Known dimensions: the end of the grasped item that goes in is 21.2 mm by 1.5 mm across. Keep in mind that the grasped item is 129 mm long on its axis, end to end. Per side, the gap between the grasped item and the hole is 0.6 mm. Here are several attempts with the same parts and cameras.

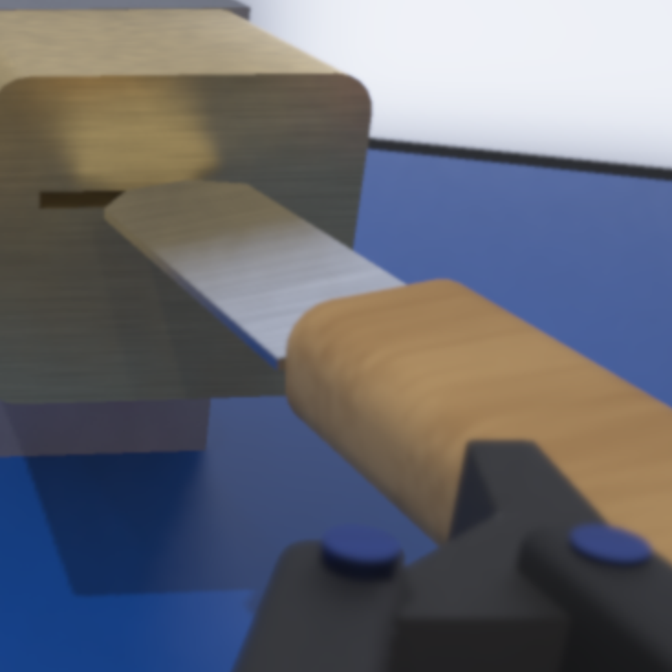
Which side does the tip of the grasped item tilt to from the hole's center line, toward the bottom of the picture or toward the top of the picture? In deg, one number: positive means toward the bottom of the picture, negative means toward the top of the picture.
0
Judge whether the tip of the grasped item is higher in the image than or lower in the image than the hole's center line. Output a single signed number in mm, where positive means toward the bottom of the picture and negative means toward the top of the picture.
-1.7
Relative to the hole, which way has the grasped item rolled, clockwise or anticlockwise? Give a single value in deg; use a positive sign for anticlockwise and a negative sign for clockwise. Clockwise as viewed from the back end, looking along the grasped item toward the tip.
7
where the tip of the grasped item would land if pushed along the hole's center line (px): (155, 186)

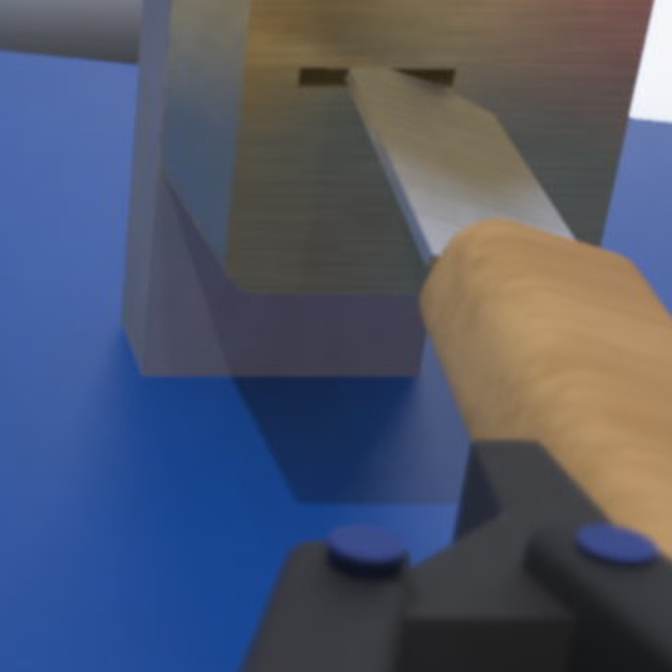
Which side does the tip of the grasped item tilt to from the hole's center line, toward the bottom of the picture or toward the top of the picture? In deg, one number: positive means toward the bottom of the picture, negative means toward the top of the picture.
-8
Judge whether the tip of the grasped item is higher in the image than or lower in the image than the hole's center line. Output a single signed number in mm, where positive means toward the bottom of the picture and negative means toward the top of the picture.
-0.1
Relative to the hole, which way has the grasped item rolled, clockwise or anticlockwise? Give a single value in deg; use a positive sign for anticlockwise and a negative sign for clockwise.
-16
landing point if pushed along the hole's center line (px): (407, 76)

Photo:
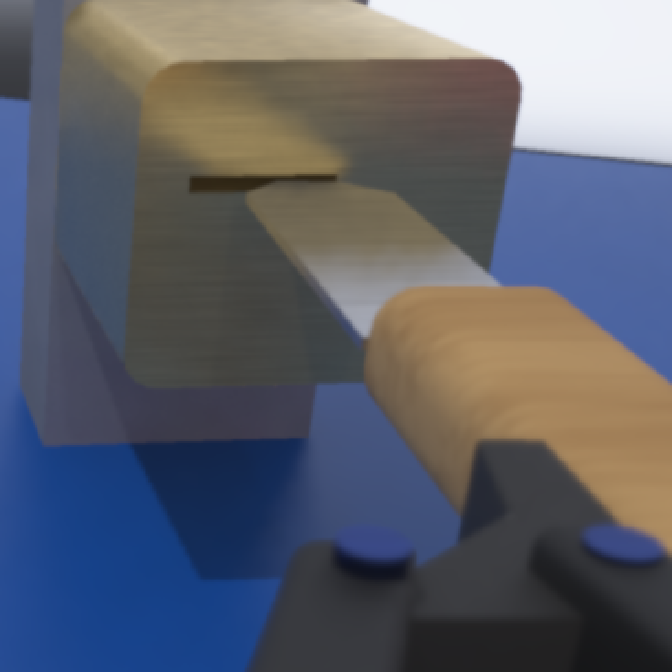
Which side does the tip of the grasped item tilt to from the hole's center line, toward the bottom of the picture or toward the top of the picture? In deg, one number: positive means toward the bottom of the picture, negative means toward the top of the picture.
0
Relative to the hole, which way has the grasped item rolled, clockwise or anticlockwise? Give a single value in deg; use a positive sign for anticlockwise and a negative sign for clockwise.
0
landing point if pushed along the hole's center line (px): (305, 182)

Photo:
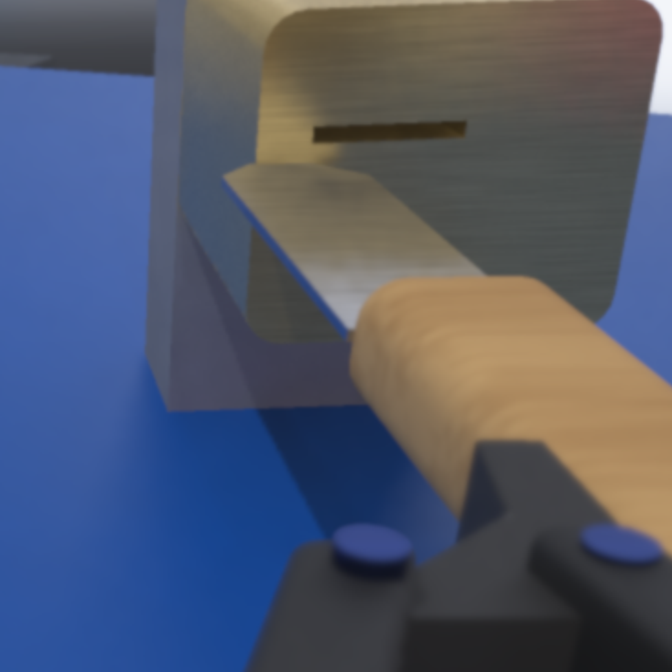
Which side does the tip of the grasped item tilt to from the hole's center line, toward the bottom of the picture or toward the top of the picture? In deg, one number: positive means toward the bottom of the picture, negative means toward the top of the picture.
-1
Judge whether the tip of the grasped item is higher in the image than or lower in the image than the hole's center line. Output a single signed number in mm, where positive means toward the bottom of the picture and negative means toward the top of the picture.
4.8
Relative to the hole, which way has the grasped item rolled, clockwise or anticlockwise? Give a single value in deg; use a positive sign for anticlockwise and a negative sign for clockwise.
-2
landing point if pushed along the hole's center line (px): (280, 165)

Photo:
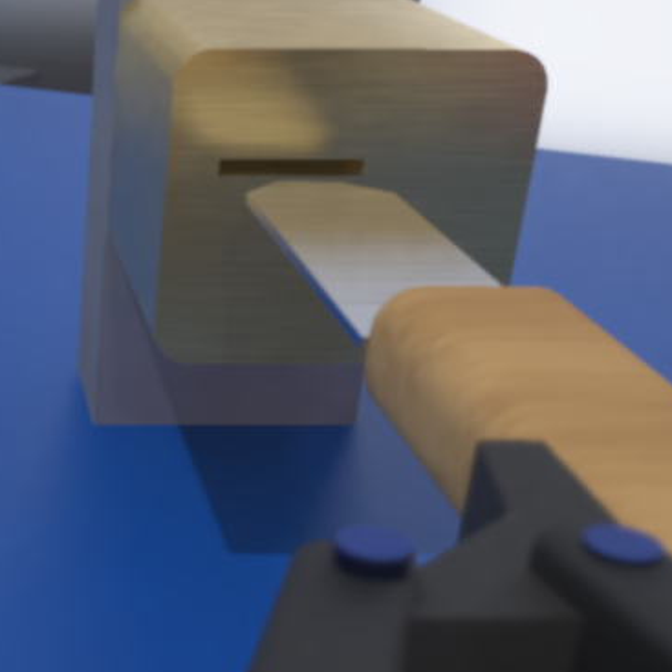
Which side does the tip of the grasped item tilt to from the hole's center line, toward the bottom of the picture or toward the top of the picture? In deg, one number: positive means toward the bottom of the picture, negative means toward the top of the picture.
0
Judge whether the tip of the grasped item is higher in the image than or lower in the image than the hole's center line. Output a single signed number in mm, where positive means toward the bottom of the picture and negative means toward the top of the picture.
0.0
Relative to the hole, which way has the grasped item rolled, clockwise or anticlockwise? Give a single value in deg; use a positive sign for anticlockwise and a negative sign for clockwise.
0
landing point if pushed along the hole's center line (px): (290, 167)

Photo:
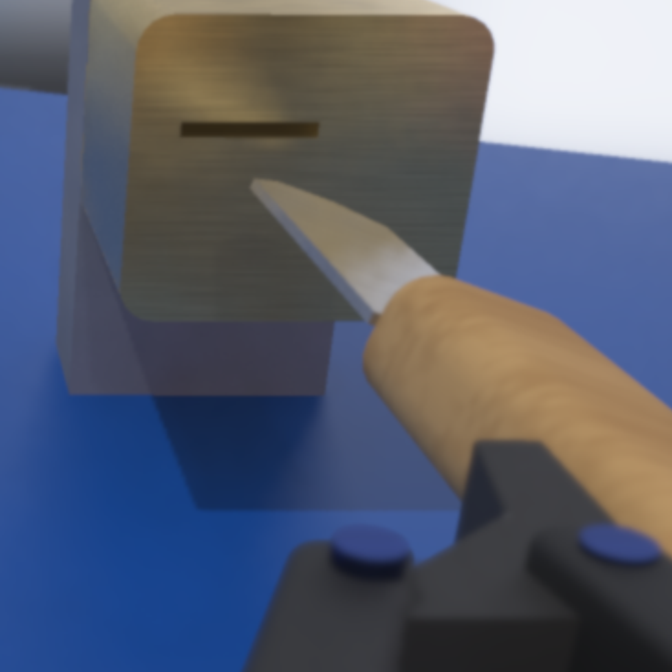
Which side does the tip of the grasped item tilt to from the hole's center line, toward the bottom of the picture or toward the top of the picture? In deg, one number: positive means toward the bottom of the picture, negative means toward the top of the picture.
0
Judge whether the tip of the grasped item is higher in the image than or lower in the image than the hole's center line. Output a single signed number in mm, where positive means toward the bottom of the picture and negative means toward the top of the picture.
5.0
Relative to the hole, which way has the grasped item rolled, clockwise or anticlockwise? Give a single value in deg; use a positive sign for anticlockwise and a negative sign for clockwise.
-19
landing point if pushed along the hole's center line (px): (272, 160)

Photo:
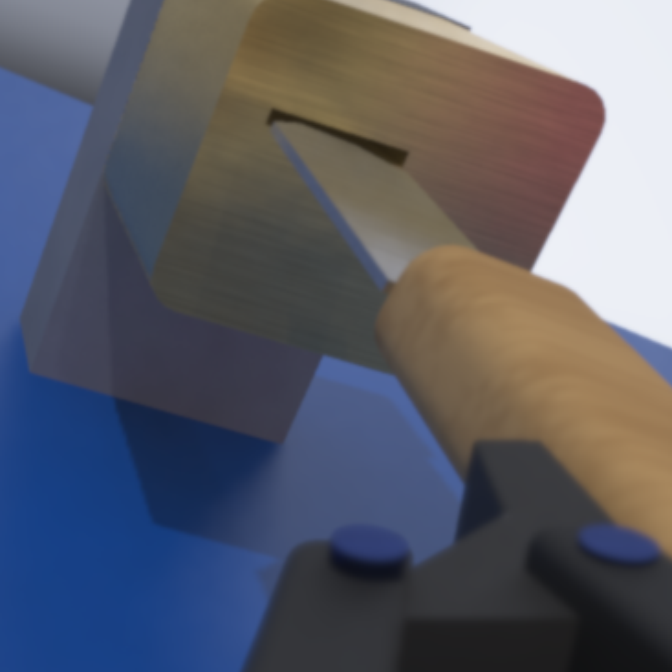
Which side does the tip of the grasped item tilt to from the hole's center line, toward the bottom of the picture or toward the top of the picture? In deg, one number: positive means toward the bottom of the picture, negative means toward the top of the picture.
-4
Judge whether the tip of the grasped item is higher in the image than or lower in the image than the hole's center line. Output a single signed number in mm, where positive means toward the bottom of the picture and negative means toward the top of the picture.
-1.2
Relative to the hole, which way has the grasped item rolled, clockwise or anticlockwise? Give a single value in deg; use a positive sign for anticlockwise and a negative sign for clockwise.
-3
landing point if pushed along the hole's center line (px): (318, 130)

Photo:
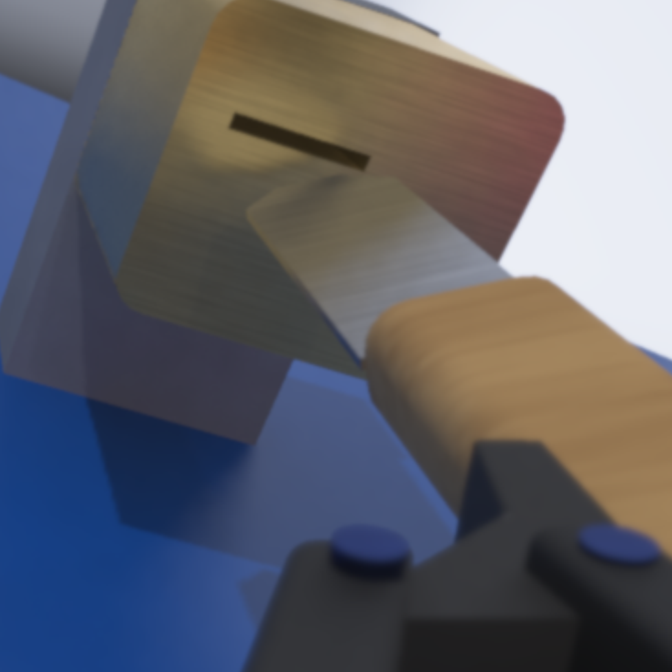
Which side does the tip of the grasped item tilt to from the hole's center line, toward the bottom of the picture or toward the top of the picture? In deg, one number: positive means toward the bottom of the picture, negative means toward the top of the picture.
0
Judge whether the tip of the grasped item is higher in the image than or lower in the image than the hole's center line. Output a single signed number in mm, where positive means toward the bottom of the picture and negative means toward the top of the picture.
4.8
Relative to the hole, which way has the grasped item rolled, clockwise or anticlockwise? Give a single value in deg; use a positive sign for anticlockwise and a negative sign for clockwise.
30
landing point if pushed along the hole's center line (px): (297, 174)
